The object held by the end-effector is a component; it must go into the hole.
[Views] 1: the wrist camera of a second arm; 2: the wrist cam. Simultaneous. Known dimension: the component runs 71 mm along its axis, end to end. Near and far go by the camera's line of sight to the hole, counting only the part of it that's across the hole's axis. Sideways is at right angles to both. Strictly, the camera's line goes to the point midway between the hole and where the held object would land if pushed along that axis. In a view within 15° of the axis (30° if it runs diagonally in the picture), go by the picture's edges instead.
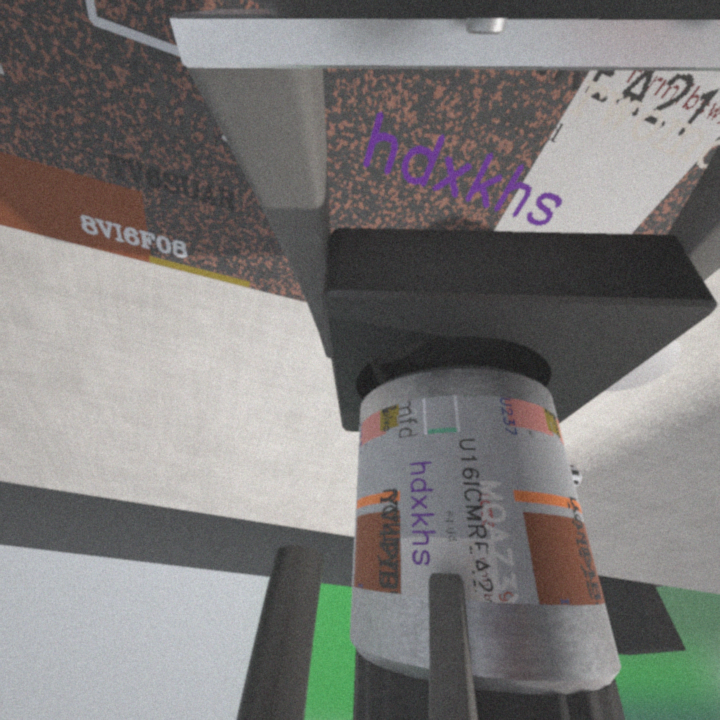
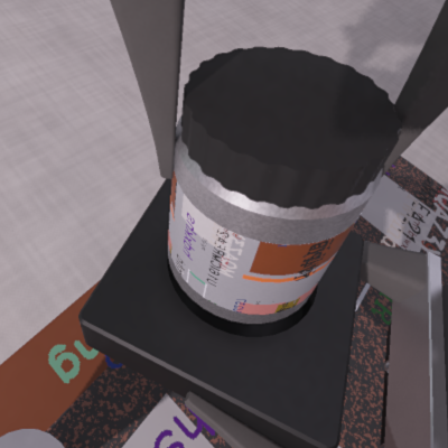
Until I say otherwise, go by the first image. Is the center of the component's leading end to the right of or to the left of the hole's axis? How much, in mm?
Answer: 0 mm

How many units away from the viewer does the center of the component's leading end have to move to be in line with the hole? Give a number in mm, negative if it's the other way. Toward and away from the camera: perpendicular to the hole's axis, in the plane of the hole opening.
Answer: -1

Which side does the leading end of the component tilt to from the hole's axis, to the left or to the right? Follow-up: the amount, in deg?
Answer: 0°
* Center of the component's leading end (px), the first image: (450, 406)
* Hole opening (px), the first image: (448, 388)
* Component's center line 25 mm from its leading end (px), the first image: (458, 492)
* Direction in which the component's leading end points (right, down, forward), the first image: [0.04, -0.86, 0.50]
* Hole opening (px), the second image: (241, 261)
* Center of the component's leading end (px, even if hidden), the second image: (240, 254)
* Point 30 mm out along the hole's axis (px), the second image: (256, 213)
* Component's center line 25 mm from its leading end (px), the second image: (252, 212)
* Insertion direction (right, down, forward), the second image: [-0.02, 0.71, 0.71]
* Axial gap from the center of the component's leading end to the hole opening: 5 mm
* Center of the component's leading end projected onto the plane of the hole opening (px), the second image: (237, 261)
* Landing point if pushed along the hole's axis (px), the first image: (448, 390)

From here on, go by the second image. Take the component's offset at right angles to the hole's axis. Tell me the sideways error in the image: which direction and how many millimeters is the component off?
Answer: Left, 1 mm

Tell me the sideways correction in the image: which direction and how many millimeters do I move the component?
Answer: Right, 1 mm
